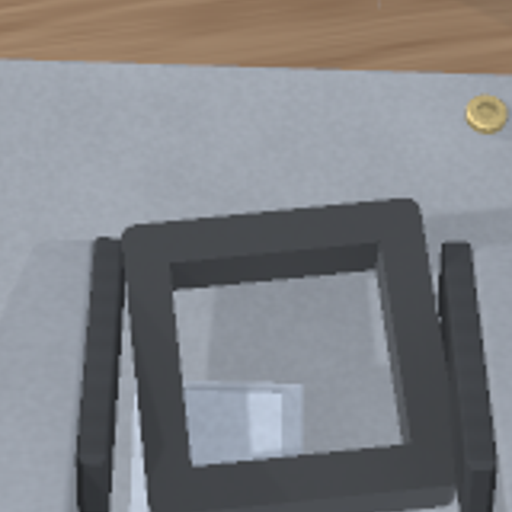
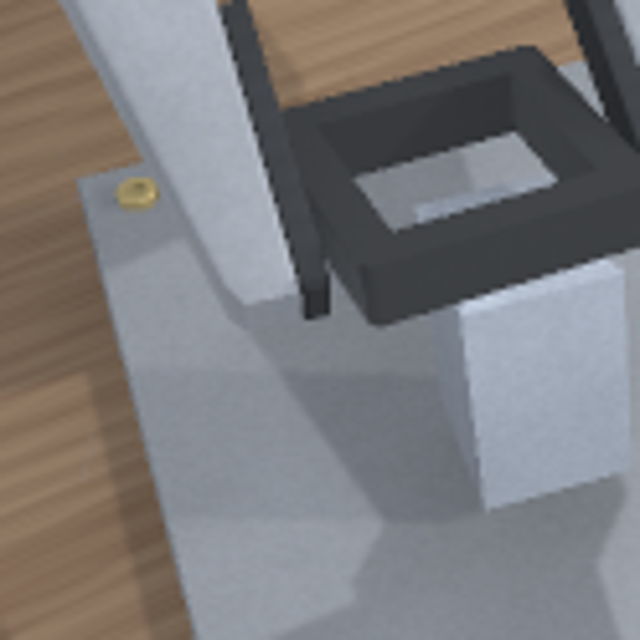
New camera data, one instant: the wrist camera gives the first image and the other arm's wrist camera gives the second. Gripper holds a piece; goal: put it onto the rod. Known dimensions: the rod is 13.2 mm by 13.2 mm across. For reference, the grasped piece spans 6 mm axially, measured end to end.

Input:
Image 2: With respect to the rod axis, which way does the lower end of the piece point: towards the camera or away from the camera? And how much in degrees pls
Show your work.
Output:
If it were straight, the piece would be seen about 48° from end-on
It's seen about 56° from end-on
Its rear end leans 56 - 48 = 8° away from the camera, so its lower end points towards the camera
Final answer: Towards, 8°
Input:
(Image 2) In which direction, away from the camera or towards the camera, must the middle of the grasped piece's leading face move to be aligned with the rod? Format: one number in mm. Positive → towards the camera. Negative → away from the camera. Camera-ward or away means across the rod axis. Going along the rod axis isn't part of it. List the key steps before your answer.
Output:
Image 2: lower end at (461, 208), rod at (515, 223)
Image 1: lower end at (286, 377), rod at (218, 447)
Let g be the gap along the axis, d the offset away from image 2's camera, and s the offset to the right in image 2
s ≈ -4.0 mm
In image 2 it looks 1.5 mm out along the axis: 0.73 g + 0.68 d + 0.01 s = 1.5
In image 1 it looks 5.7 mm out along the axis: 0.44 g - 0.89 d + 0.13 s = 5.7
Solving: g = 5.9 mm, d = -4.1 mm
Final answer: -4.1
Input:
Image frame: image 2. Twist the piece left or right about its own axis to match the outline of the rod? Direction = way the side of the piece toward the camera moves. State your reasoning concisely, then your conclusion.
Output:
Across its lower end, its midline runs from (317, 250) to (597, 168)
Matched to the rod, that would run from (312, 240) to (604, 177)
So it's rolled about 7° right
Final answer: Left
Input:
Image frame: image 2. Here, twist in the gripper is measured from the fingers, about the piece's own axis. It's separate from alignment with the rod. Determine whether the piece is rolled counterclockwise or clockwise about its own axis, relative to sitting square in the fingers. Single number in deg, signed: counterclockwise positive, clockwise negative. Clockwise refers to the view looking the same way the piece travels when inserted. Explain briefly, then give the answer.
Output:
Across its lower end, its midline runs from (317, 250) to (597, 168)
Square in the fingers, that would run from (312, 240) to (604, 177)
So it's rolled about 7° counterclockwise
Final answer: 7
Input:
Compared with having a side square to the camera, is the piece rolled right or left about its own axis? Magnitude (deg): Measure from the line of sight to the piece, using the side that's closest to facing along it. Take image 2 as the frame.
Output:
Right, 19°
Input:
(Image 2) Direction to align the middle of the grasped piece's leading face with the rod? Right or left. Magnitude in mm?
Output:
Right, 4.0 mm
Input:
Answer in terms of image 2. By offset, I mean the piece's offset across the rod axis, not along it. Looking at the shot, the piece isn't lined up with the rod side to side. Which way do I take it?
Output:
Right
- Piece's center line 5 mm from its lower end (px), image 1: (287, 354)
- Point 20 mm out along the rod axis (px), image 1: (229, 320)
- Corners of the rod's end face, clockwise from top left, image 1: (156, 389), (281, 393), (281, 507), (153, 504)
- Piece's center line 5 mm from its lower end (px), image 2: (455, 153)
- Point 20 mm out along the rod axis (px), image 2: (496, 20)
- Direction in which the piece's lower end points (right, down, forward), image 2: [0.02, 0.77, 0.64]
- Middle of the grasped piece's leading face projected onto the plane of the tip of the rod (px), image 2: (467, 264)
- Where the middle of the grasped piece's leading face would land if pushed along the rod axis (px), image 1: (281, 412)
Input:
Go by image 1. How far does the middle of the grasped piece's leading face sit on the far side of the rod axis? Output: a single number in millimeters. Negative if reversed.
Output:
3.6
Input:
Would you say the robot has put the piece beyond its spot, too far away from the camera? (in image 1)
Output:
Yes
